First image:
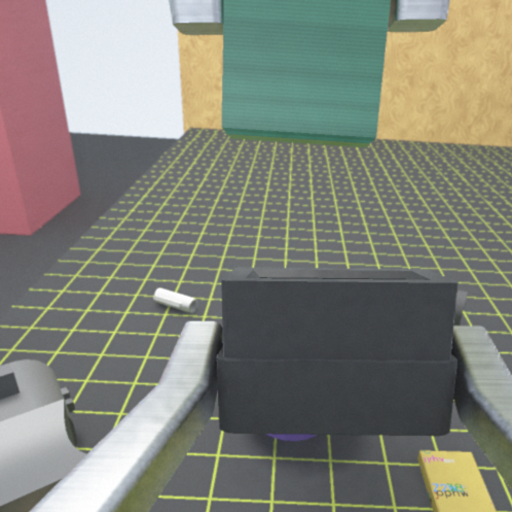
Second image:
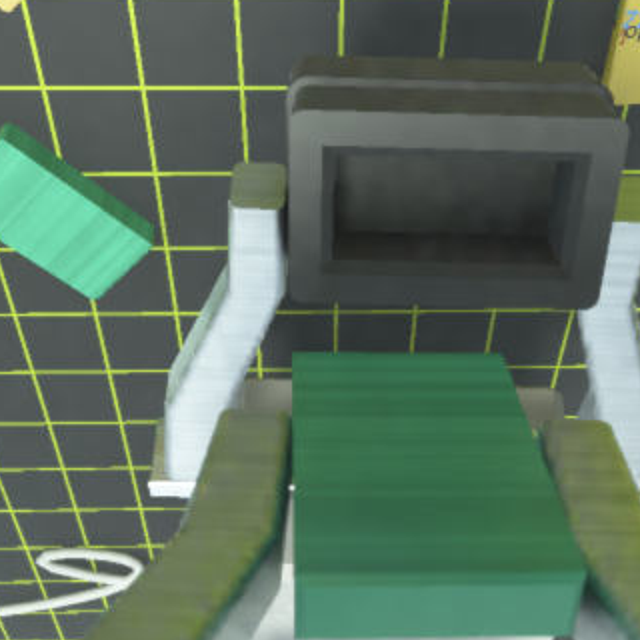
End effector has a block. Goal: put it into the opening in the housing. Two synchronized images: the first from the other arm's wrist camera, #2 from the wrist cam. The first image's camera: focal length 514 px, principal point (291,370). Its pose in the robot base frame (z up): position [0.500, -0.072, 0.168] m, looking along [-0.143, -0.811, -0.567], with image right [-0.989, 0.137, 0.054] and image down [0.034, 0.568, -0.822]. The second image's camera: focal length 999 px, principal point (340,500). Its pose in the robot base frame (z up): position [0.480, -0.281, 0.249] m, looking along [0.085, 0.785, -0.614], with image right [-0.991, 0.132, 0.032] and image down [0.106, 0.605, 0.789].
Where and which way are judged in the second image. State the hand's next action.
Swing the block's tail end 3° to the left, pivoting on its tip. Shift the block 11.9 mm to the right and 12.3 mm nearer to the camera. Then guide it straight in.

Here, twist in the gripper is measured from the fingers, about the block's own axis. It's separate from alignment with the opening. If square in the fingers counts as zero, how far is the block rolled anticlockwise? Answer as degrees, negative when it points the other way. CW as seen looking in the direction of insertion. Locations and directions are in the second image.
0

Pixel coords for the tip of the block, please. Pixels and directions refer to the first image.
(298,141)

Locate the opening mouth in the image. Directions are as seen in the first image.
(335,274)

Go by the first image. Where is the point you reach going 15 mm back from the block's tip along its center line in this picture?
(303,54)

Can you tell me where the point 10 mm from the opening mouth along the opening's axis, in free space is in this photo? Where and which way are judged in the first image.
(336,230)

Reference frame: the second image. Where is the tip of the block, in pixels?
(394,377)

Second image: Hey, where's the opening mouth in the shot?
(451,215)

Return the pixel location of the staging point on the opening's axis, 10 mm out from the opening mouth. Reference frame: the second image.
(456,237)

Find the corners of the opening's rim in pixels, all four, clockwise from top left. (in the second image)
(334,158), (578,164), (561,269), (331,263)

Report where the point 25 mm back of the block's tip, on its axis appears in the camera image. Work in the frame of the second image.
(413,474)

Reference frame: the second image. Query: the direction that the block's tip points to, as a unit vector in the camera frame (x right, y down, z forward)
[-0.04, -0.57, 0.82]

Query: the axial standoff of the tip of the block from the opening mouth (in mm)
27.3

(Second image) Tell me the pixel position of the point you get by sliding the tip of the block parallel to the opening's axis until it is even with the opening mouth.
(389,301)

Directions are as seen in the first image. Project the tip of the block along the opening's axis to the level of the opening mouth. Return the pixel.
(297,281)
